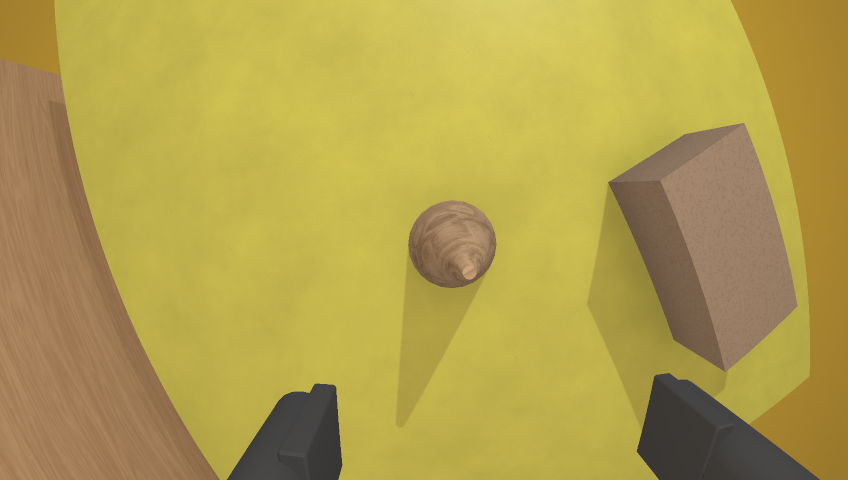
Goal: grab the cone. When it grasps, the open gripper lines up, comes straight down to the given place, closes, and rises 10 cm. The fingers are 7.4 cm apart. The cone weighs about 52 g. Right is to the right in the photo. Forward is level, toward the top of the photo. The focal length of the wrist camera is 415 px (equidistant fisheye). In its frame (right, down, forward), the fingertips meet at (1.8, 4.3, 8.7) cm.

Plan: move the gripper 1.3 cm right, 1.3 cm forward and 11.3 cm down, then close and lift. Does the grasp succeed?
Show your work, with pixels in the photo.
Open fingertips: (409, 274) and (559, 275)
Their height above the table: 6.7 cm
Way in: clear.
The fingers overlap it by 2.6 cm from their tips.
Width at the pads: 1.9 cm
Once gripped, the pads press on it about 15° from head-on.
Weight: about 52 g
Center of mass: (456, 250), 0.2 cm horizontally from the middle of where it's gripped
The pads can hold that.
Answer: Yes.

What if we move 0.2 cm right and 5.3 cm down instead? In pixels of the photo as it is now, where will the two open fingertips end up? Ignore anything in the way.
(373, 346) and (580, 344)

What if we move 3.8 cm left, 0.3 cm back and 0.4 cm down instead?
(203, 414) and (494, 432)
